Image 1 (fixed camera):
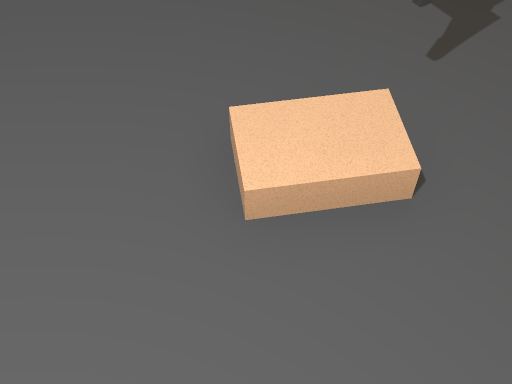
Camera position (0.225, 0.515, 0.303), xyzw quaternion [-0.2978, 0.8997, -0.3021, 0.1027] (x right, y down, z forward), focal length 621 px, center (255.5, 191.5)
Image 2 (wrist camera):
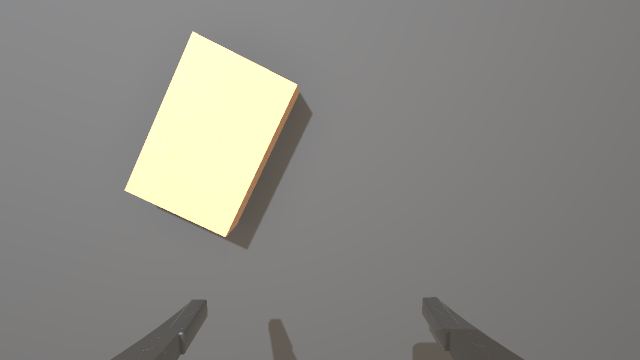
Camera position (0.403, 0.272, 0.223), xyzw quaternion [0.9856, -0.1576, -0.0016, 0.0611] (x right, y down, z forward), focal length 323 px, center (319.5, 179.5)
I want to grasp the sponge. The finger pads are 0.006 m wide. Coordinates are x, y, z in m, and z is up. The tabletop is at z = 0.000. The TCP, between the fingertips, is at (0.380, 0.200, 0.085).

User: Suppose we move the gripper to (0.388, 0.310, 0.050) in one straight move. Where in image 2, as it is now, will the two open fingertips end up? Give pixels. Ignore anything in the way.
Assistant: (169, 79) and (357, 79)

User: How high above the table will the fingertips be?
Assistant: 0.050 m

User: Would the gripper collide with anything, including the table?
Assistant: No

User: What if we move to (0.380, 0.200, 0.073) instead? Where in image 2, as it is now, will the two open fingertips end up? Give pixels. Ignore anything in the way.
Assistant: (215, 295) and (413, 293)

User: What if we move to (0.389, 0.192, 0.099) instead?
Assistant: (223, 336) and (458, 334)

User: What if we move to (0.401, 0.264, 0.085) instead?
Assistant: (201, 158) and (428, 158)

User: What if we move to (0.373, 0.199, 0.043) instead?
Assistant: (221, 275) and (388, 274)

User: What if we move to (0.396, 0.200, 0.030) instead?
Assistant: (261, 255) and (417, 254)

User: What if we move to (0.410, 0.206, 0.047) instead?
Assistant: (277, 249) and (448, 247)

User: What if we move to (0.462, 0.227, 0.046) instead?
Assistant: (354, 184) and (527, 184)
